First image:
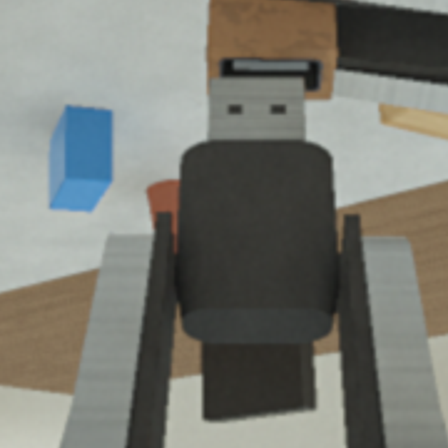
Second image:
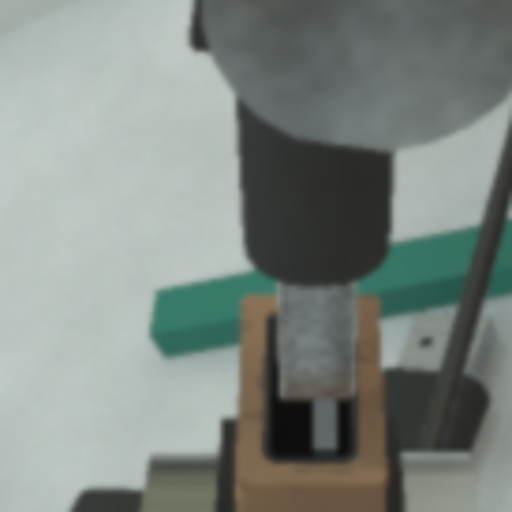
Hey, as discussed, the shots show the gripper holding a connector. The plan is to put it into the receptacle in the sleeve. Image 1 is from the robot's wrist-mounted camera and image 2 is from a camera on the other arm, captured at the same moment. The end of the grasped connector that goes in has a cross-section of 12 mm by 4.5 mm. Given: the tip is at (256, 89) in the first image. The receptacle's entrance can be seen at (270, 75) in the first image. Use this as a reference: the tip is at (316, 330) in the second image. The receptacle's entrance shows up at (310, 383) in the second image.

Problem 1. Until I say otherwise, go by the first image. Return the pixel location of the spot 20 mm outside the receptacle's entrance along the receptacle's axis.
(269, 194)
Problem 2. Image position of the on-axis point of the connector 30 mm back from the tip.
(257, 284)
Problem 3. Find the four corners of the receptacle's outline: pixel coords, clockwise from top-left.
(221, 59), (320, 61), (317, 90), (221, 88)
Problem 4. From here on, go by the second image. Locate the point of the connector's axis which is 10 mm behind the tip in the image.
(315, 209)
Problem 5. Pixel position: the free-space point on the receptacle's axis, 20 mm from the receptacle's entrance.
(311, 128)
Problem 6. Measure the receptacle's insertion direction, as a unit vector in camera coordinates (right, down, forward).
[0.00, 0.65, 0.76]
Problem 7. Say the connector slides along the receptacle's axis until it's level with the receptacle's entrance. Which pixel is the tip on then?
(316, 363)
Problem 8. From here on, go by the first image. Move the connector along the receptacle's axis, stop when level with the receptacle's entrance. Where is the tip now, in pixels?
(256, 72)
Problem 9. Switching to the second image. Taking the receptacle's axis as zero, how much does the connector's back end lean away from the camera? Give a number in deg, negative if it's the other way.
-1
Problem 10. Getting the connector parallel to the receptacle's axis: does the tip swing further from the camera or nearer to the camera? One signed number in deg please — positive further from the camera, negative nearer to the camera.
-1
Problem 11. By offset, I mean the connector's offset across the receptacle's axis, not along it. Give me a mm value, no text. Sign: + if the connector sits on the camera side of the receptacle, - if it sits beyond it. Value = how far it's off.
-2
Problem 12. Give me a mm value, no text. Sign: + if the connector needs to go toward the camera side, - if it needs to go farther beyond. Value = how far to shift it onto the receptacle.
2
